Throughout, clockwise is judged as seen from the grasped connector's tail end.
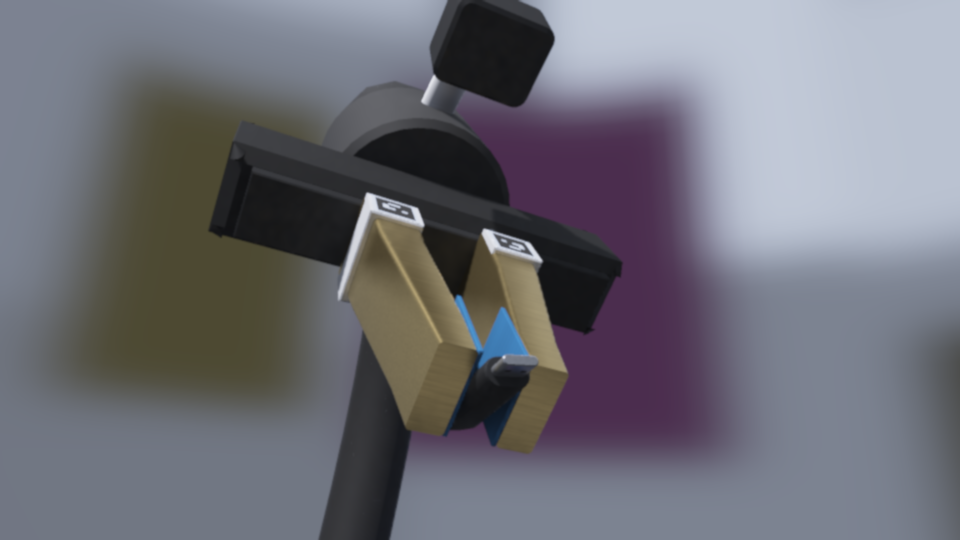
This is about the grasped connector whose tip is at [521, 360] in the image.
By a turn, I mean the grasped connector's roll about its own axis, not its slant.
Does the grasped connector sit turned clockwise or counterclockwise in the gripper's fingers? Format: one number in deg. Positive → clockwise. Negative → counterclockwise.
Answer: 9
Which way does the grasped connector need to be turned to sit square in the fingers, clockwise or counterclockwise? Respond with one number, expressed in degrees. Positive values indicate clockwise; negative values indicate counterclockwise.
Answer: -9
